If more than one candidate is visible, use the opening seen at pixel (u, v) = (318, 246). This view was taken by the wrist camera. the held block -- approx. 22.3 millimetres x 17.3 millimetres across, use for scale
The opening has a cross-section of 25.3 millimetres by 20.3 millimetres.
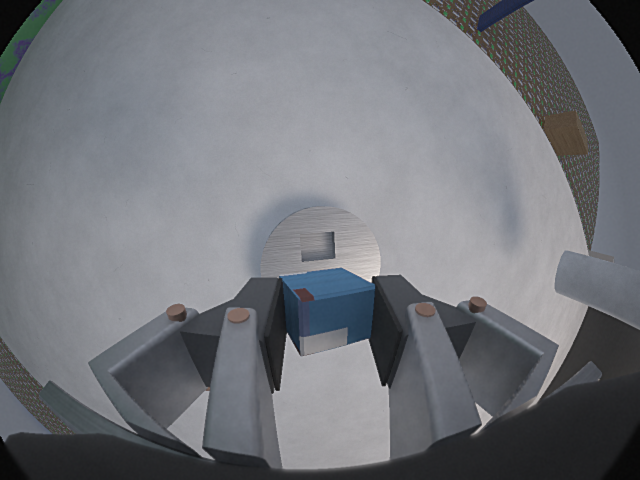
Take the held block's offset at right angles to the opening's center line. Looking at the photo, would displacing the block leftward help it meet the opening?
No
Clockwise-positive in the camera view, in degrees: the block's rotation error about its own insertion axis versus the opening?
3°
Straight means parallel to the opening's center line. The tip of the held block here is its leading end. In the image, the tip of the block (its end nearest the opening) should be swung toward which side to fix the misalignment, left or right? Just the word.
right
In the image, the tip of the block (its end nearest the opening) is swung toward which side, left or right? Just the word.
left
